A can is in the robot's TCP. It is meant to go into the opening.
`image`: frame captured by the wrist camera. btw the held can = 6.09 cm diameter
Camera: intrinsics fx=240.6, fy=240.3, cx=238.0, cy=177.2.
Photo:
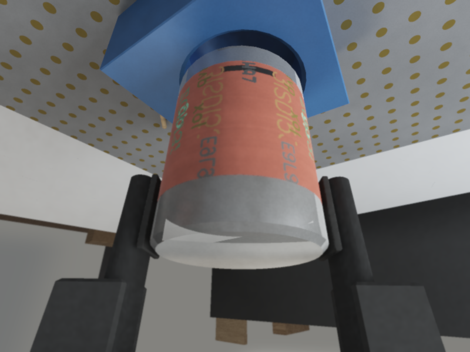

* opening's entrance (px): (242, 90)
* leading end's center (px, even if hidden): (240, 100)
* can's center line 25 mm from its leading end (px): (240, 139)
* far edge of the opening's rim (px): (242, 126)
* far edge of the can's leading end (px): (241, 136)
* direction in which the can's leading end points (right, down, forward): [0.01, -0.87, 0.50]
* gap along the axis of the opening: 8.7 mm
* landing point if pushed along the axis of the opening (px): (240, 88)
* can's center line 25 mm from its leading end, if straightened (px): (241, 141)
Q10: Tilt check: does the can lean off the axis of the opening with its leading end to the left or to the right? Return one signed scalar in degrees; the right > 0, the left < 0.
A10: 1
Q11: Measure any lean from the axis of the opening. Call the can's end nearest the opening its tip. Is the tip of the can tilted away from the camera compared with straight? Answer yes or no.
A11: yes
